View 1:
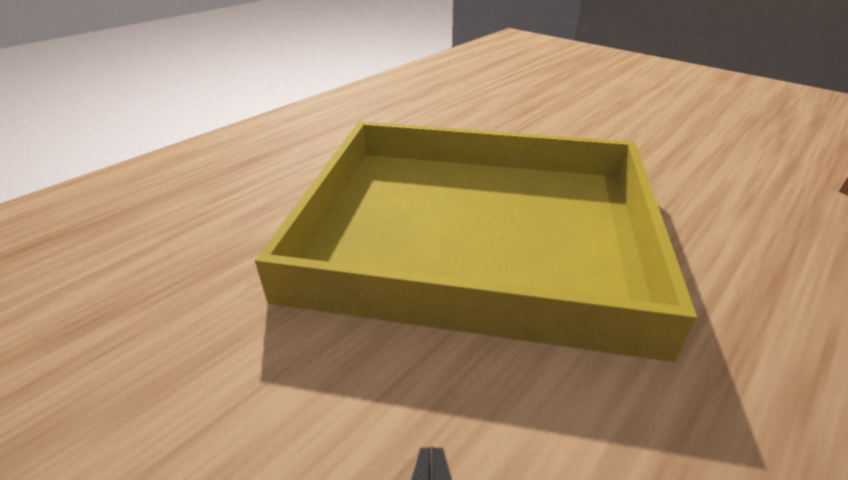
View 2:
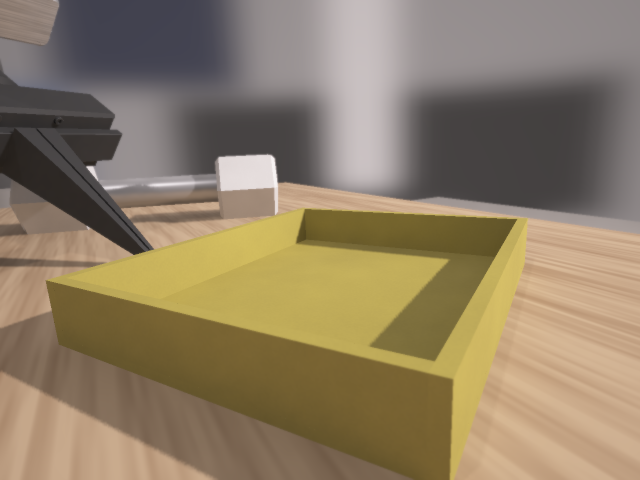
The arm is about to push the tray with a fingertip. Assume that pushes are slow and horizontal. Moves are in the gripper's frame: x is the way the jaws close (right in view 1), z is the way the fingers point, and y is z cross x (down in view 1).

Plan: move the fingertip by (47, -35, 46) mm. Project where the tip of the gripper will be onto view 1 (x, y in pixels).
(560, 301)

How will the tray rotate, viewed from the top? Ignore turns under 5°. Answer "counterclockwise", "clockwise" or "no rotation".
counterclockwise
